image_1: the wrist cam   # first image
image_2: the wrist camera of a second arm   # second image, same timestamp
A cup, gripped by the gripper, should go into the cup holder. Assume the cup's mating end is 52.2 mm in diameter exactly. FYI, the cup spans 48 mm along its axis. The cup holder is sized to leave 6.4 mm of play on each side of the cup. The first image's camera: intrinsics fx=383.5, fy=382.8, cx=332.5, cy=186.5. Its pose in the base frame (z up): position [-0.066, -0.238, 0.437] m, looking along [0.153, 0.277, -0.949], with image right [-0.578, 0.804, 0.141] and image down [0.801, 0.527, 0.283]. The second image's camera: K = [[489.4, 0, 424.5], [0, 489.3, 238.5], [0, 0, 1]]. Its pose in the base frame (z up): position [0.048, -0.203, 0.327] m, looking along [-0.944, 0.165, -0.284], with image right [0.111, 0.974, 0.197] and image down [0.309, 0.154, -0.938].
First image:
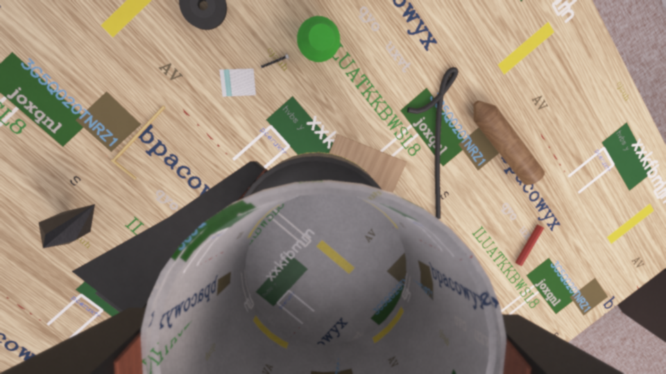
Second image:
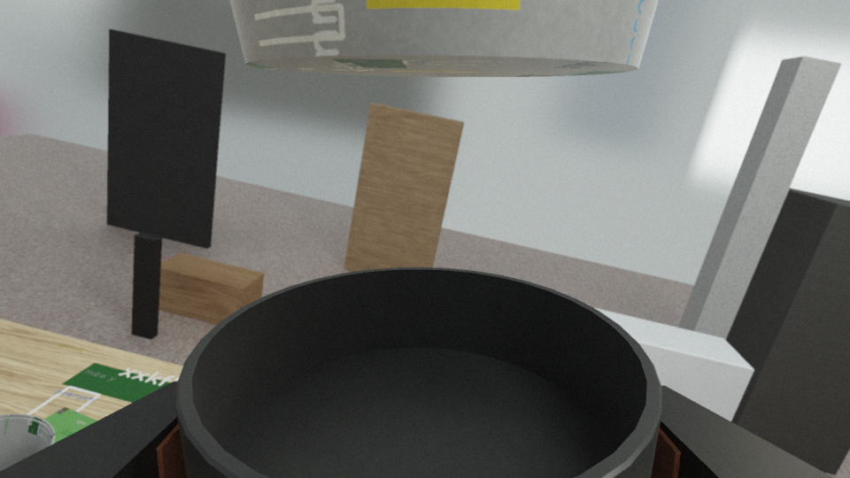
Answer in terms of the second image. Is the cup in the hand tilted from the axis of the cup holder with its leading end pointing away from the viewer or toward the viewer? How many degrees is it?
0°
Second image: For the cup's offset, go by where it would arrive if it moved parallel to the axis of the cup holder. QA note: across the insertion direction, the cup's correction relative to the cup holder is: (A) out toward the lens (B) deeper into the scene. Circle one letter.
A
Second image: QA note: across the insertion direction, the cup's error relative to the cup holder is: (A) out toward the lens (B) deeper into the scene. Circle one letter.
B
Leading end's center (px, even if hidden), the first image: (326, 269)
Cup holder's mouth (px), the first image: (315, 238)
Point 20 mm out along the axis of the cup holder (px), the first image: (313, 253)
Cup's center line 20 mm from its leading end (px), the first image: (325, 297)
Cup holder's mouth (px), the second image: (420, 340)
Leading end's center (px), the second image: (440, 70)
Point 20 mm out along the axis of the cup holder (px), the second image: (422, 215)
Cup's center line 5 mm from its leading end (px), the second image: (440, 32)
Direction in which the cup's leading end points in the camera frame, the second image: [-0.01, 0.96, 0.28]
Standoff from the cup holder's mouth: 40.2 mm
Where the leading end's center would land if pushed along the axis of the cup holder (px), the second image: (435, 327)
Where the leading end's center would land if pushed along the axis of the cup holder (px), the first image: (326, 233)
